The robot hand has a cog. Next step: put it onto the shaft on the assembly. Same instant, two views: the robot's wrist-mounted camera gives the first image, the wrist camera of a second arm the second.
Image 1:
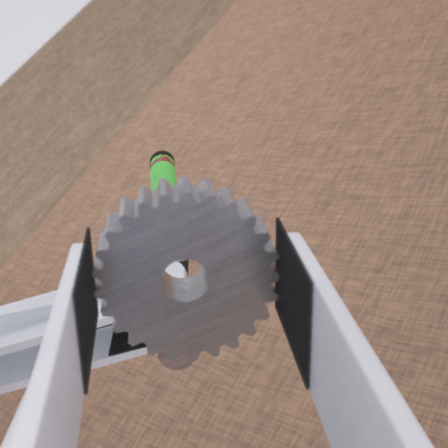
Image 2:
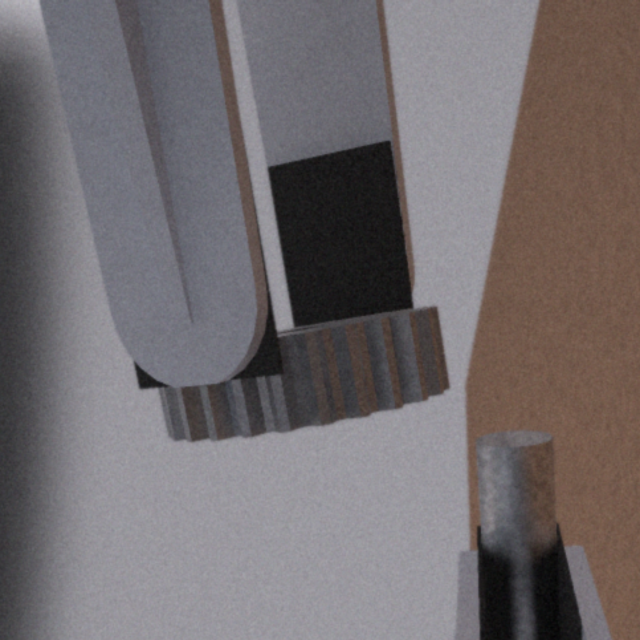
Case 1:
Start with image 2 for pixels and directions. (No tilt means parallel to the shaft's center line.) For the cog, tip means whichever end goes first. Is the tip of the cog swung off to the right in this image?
Yes.
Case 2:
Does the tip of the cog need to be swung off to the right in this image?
No.
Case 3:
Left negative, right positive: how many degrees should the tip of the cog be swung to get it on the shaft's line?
-5°
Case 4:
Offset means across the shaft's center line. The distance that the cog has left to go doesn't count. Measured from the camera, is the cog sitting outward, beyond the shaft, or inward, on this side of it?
Outward
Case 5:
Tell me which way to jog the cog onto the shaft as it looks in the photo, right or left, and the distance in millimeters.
Right, 29.1 millimeters
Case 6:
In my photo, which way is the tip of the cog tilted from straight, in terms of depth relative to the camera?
Toward the camera
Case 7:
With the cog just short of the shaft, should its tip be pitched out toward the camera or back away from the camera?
Back away from the camera
